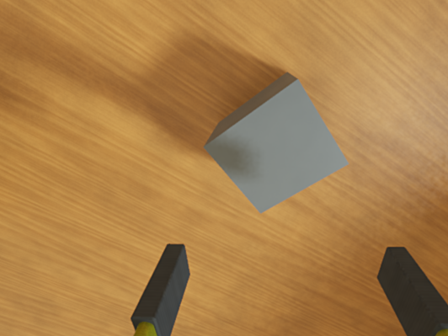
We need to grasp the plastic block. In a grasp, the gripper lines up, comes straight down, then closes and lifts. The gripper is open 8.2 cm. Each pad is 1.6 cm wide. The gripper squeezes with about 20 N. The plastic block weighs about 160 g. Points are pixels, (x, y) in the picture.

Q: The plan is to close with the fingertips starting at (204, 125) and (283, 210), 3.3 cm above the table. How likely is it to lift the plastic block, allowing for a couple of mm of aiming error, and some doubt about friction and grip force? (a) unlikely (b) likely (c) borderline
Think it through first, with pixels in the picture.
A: Way in: clear.
The fingers overlap it by 1.9 cm from their tips.
Width at the pads: 5.4 cm
Once gripped, the pads press on it head-on.
Weight: about 160 g
Center of mass: (274, 140), 2.7 cm horizontally from the middle of where it's gripped
The pads can hold that.
Answer: b
